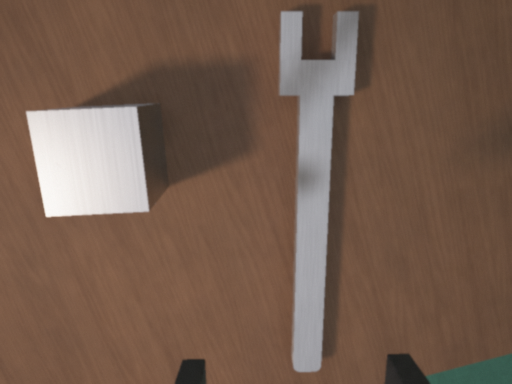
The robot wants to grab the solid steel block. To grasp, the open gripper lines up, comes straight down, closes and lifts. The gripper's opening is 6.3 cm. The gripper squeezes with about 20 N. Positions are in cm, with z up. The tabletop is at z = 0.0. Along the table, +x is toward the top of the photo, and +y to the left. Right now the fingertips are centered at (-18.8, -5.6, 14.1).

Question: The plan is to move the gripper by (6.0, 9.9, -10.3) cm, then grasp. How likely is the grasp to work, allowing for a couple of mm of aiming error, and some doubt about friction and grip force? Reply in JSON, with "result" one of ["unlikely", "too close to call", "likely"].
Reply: {"result": "likely"}

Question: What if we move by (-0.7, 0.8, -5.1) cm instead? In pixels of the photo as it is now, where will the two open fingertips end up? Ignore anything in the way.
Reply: (200, 313) and (331, 310)
